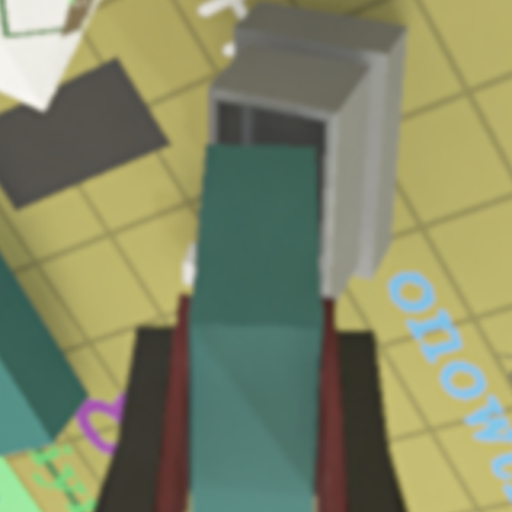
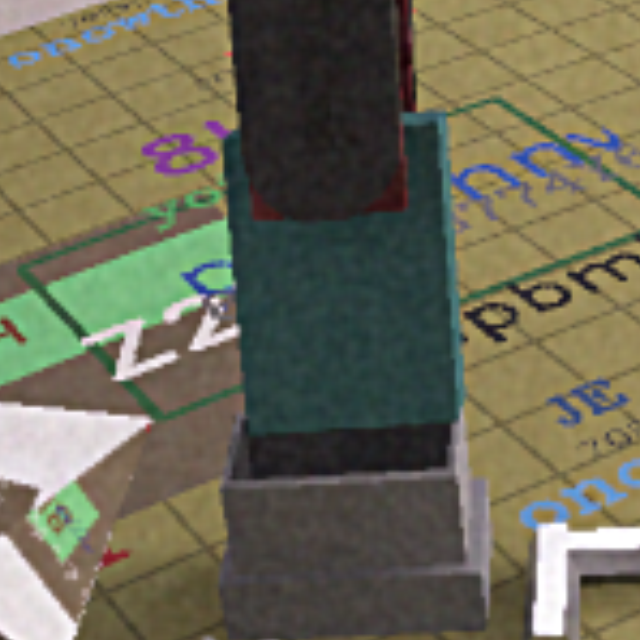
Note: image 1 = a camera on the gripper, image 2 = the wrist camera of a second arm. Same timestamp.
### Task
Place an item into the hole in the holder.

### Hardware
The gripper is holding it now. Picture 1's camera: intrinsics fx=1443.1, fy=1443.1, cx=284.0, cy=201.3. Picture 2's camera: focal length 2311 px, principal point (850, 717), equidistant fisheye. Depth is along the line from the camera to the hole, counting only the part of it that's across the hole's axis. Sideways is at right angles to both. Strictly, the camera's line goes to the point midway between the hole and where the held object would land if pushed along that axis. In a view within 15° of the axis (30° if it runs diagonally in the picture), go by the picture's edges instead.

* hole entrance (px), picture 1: (268, 207)
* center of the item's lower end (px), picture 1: (258, 238)
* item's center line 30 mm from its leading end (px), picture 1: (254, 387)
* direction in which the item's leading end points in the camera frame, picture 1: [0.00, -0.51, 0.86]
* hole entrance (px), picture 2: (342, 442)
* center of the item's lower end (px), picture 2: (358, 416)
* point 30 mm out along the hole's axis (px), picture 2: (316, 234)
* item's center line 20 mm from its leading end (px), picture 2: (345, 259)
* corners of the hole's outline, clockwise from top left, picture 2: (242, 416), (453, 404), (448, 469), (229, 481)
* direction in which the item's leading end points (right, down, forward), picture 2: [0.03, 0.93, 0.37]
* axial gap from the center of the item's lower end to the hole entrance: 3.6 mm
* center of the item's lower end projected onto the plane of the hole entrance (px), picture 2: (361, 440)
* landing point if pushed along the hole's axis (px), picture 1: (268, 223)

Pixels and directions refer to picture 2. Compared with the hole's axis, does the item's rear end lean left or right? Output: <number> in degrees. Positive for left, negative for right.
-2

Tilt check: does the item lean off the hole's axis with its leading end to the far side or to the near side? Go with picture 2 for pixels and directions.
near side

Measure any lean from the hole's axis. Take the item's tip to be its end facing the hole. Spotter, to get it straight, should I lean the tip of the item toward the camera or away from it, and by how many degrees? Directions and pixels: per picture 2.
Away from the camera, 20°
